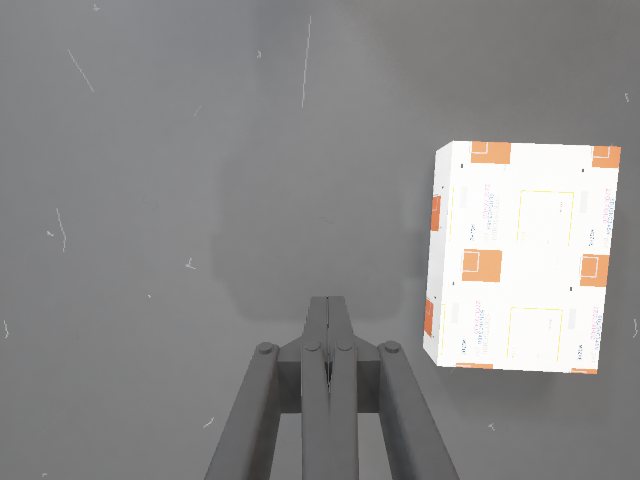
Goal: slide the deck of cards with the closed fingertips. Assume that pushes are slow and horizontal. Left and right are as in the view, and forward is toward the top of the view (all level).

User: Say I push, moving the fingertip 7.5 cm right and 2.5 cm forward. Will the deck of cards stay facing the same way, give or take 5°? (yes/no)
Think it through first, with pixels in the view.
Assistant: The push goes from (327, 316) to (494, 263).
In the view, it goes mostly right.
The center of mass is at (512, 256). Projected to the push's height, it's at (517, 258).
The push's line passes through the center of mass.
Pushing right, through the center of mass, slides it with almost no turn.
Answer: yes

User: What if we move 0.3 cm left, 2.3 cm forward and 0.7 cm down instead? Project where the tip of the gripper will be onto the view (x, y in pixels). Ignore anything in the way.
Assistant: (321, 263)

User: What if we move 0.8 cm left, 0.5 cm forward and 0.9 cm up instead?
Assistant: (308, 310)
